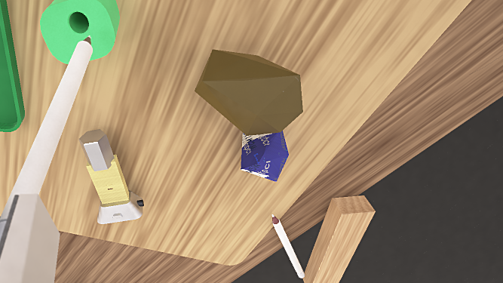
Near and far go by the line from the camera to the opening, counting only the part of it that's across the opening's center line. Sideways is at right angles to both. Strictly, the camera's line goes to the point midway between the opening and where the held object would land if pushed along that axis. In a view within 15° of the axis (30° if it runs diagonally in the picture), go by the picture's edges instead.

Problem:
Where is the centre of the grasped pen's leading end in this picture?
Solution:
[89, 36]
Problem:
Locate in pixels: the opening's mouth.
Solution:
[78, 23]
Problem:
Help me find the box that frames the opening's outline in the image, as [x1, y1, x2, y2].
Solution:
[68, 12, 88, 33]
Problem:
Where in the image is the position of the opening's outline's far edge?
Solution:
[74, 32]
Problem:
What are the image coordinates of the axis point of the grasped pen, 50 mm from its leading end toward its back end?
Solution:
[65, 94]
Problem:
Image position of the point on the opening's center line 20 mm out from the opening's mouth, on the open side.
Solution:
[72, 34]
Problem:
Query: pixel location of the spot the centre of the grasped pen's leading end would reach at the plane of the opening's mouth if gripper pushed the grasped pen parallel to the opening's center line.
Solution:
[92, 29]
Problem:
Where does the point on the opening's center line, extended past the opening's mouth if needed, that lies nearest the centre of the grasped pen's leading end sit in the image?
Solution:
[75, 29]
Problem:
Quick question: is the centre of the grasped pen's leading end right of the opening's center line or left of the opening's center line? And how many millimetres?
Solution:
Right, 7.5 mm
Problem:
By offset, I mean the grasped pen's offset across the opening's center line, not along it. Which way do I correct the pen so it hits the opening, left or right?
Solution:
left
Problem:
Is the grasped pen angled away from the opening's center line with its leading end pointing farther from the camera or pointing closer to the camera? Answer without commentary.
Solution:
Closer
